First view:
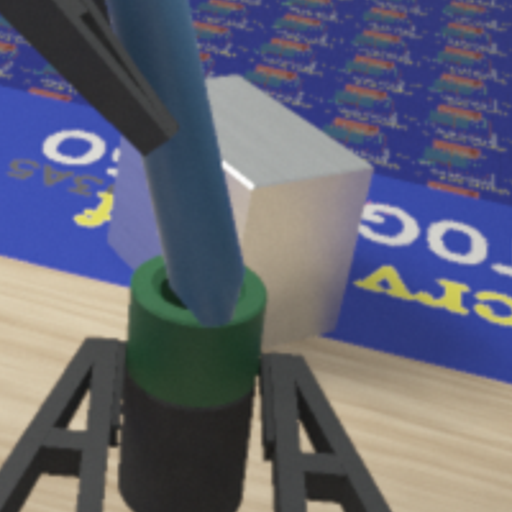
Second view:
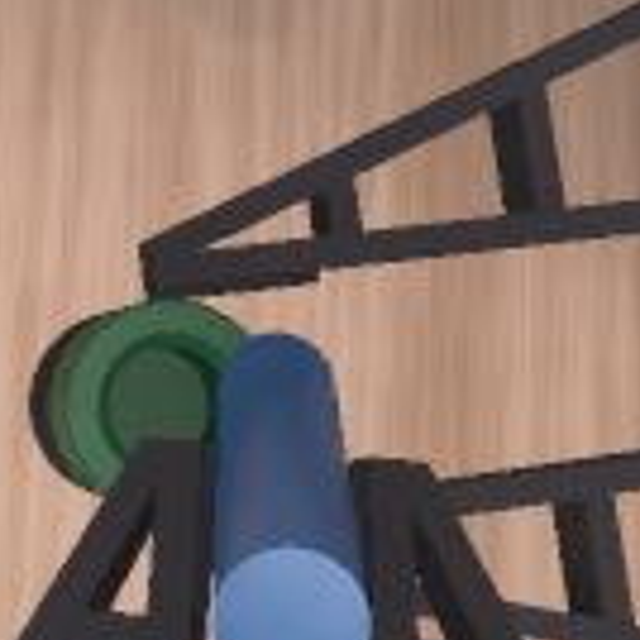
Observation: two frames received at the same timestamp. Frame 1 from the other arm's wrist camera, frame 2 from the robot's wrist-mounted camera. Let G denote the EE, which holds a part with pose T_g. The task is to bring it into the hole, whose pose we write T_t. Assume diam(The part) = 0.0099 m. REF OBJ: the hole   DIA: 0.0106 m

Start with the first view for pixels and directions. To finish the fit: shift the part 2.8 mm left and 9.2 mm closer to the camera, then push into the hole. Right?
No. That move goes the wrong way. Tilt the part's rear end 17 degrees right and 12 degrees closer to the camera, pivoting on its tip. Shift the part 2.8 mm left and 9.2 mm farther from the camera. Then guide it straight in.
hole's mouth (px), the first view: (198, 285)
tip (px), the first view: (216, 320)
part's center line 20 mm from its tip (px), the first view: (184, 172)
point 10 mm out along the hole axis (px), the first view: (204, 221)
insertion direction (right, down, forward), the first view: [-0.03, 0.91, 0.40]
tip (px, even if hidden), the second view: (275, 368)
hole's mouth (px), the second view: (172, 407)
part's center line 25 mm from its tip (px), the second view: (281, 466)
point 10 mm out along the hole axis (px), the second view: (190, 408)
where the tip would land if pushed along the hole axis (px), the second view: (273, 368)
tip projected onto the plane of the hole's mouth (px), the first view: (216, 325)
